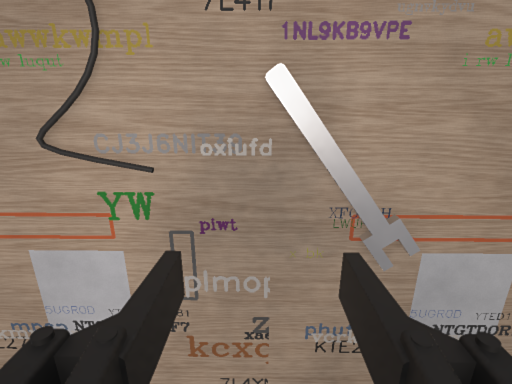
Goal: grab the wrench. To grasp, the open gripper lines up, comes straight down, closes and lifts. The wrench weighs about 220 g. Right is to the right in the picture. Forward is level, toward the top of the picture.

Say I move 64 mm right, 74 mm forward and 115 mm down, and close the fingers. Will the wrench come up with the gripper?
No.
